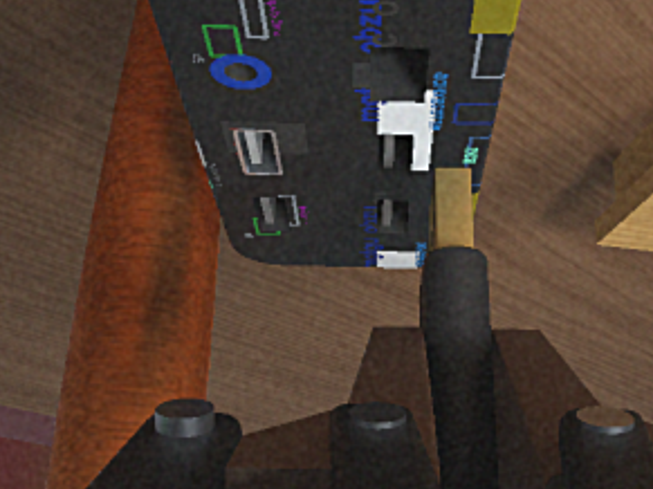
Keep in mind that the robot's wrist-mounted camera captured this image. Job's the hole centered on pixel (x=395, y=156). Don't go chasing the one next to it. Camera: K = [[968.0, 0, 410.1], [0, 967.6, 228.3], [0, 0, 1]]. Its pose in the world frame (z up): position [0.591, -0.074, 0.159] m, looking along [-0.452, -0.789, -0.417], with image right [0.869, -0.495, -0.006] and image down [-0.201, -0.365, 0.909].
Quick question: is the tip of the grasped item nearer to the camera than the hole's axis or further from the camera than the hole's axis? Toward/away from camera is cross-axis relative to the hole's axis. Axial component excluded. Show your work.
Leading end at (449, 190), hole at (395, 156)
Gap along the axis ≈ 11.2 mm
Pushed straight in, it lands at (448, 115)
Its miss has a component of 40.8 px nearer to the camera
Scale that way ≈ 3.63 px/mm
Offset = 40.8 / 3.63 = 11.2 mm
Answer: Nearer

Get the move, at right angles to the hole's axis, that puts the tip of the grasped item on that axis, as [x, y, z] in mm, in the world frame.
[-11.9, -6.2, 0.0]

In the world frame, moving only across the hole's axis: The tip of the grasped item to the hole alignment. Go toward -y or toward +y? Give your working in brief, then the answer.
Move to the right ≈ -7.4 mm, along [0.87, -0.49, 0.00]
Move further from the camera ≈ 11.2 mm, along [-0.49, -0.87, 0.00]
y: -7.4 × -0.49 + 11.2 × -0.87 = -6.1 mm
Answer: -y

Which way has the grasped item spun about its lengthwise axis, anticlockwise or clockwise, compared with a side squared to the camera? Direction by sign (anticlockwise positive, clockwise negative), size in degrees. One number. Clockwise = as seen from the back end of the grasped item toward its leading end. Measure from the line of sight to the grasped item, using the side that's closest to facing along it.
-5

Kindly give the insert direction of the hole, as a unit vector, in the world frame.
[0.00, 0.00, -1.00]

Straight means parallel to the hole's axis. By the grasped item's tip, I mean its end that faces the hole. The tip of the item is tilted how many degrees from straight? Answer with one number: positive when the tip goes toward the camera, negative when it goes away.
-2°

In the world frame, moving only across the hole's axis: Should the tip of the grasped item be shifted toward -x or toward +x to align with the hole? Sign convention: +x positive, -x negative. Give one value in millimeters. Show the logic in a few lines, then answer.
Move to the right ≈ -7.4 mm, along [0.87, -0.49, 0.00]
Move further from the camera ≈ 11.2 mm, along [-0.49, -0.87, 0.00]
x: -7.4 × 0.87 + 11.2 × -0.49 = -11.9 mm
Answer: -11.9

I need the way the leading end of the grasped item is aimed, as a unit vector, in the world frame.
[-0.03, -0.03, -1.00]

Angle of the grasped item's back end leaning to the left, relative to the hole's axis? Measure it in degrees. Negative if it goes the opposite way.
-1

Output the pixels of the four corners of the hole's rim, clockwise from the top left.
(377, 133), (414, 134), (411, 176), (377, 176)

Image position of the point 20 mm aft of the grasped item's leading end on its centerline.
(453, 336)

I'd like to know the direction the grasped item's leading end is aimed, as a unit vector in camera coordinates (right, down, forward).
[-0.01, -0.89, 0.45]

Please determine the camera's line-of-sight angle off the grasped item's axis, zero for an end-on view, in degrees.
61

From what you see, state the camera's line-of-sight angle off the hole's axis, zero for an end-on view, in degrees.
61

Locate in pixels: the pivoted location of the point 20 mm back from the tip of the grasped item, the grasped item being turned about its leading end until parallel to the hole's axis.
(450, 338)

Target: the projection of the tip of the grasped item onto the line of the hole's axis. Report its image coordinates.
(394, 226)
